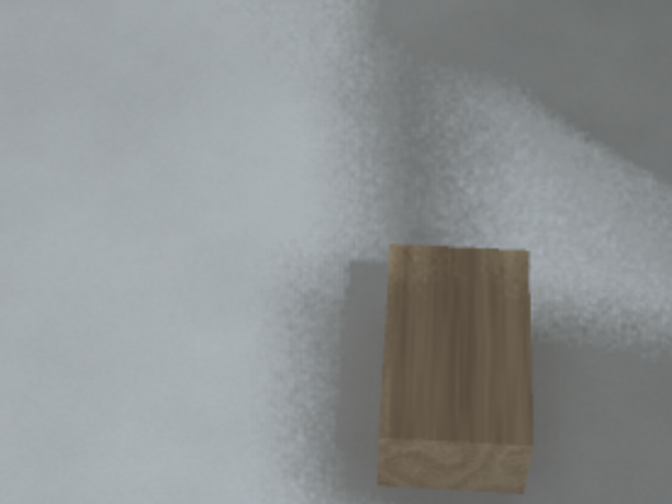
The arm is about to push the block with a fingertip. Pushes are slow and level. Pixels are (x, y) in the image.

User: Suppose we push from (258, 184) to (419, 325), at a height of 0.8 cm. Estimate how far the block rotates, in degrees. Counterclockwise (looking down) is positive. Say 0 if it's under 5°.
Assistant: -31
